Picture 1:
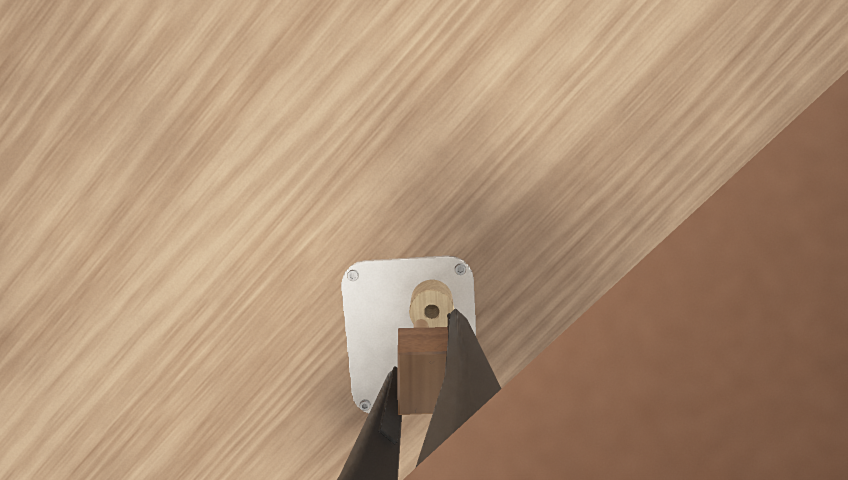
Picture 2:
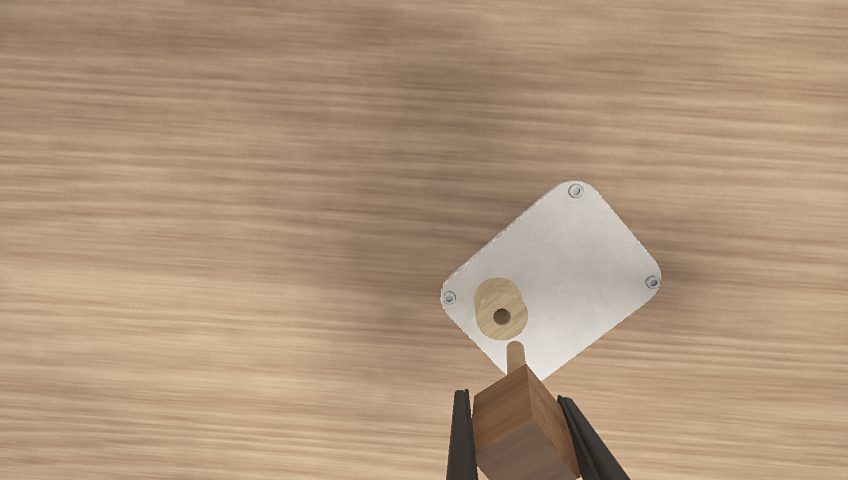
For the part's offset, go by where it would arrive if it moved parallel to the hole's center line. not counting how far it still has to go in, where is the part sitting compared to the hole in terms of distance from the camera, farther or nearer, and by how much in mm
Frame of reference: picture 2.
farther, 3.5 mm

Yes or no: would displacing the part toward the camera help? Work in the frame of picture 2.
Yes

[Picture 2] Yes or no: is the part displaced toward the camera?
No

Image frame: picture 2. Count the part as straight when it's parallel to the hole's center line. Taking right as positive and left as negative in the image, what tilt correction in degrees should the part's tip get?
-5.9°

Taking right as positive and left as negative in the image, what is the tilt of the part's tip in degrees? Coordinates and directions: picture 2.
5.9°

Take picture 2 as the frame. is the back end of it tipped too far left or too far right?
left

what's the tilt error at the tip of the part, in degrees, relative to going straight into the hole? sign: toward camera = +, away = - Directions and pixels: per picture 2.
-2.1°

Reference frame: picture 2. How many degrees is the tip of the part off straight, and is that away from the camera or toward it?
2.1°, away from the camera

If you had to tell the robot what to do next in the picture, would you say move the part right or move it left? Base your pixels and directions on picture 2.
I'd say move it left.

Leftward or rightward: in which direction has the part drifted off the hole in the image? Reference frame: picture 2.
Rightward

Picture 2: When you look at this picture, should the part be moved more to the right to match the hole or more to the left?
left
